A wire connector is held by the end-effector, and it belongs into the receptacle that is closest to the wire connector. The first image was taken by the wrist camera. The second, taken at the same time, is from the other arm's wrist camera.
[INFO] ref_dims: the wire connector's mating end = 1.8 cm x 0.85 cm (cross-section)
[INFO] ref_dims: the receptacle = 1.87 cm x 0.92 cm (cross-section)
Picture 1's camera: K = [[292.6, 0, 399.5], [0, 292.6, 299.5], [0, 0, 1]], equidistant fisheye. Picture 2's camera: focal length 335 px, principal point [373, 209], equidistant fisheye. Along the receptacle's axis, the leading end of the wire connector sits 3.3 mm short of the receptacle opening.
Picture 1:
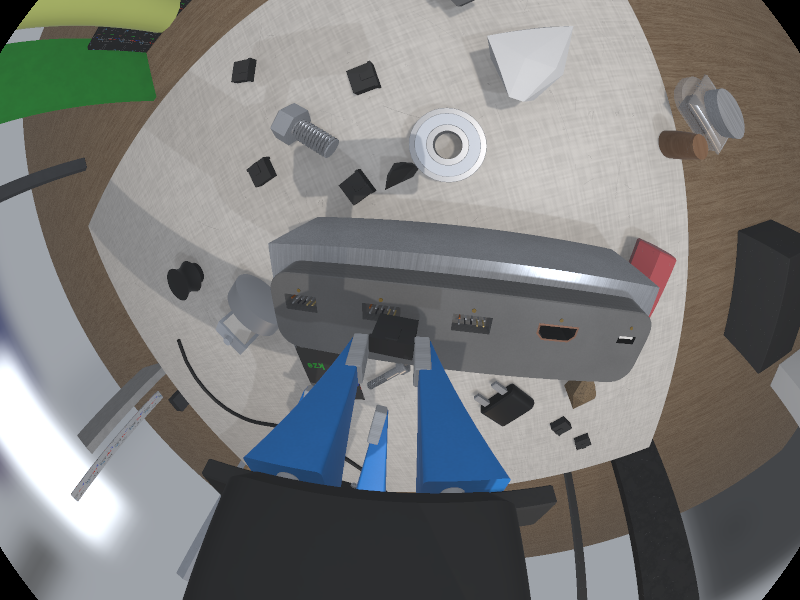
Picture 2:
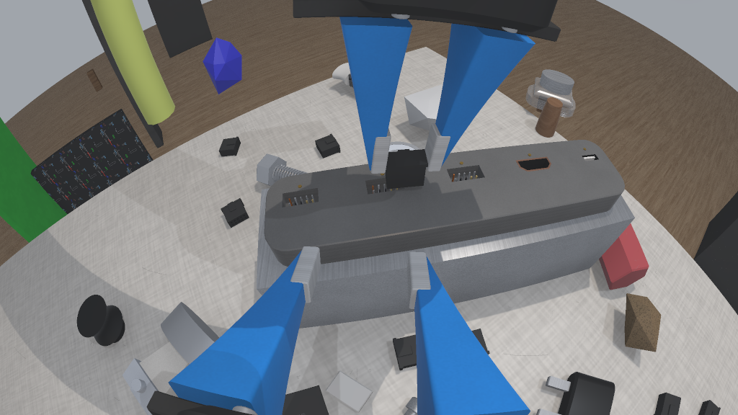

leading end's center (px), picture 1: [398, 323]
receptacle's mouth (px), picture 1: [380, 313]
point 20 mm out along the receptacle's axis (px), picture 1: [369, 337]
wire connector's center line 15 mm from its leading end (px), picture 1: [391, 344]
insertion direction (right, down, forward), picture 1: [0.18, -0.46, 0.87]
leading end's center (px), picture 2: [404, 180]
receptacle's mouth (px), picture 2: [384, 184]
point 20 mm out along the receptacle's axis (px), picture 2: [383, 156]
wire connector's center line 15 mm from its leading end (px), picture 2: [405, 161]
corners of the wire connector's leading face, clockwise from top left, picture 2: [385, 175], [420, 172], [423, 186], [387, 189]
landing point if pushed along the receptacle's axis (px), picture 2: [404, 185]
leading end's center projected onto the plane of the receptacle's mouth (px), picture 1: [400, 319]

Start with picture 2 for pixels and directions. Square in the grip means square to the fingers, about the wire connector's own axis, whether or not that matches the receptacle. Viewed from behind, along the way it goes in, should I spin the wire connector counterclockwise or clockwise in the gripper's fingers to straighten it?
counterclockwise

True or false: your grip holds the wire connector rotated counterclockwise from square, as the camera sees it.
False

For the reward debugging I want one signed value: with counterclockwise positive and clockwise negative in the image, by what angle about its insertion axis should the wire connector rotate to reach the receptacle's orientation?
4.1°

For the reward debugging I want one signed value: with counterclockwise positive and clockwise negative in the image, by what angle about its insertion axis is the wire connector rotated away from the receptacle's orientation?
-4.1°

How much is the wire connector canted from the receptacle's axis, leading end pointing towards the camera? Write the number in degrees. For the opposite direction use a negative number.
-6.4

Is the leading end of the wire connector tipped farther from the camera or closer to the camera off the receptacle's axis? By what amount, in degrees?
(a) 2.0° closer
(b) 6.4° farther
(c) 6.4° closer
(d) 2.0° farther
b
